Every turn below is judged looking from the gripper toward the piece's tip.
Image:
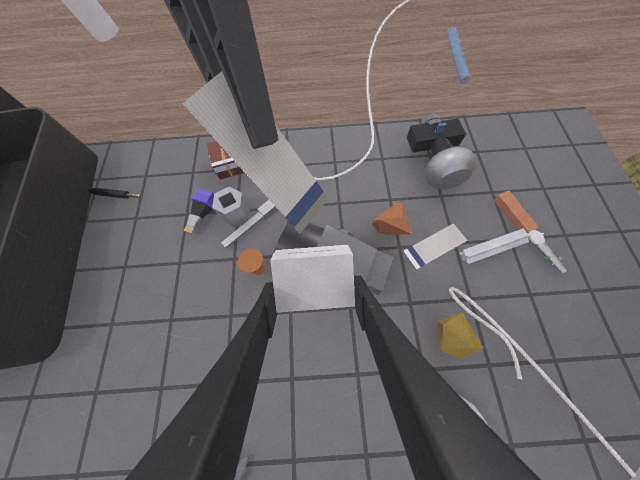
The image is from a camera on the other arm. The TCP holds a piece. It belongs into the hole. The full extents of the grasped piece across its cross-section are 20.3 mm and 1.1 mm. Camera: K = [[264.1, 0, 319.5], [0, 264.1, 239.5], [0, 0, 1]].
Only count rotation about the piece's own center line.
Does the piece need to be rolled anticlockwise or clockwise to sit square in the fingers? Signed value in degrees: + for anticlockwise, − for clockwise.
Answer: 2
